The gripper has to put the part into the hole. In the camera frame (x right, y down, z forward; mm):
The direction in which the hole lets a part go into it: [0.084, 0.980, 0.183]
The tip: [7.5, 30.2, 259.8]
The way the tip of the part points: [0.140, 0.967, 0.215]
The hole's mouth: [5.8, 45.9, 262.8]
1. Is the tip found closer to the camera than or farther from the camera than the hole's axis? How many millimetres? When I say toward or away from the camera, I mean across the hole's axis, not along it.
0 mm
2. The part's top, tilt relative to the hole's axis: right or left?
left
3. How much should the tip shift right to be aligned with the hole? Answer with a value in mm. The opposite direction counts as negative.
-3
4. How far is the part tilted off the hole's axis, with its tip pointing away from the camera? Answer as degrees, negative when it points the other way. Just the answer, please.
2
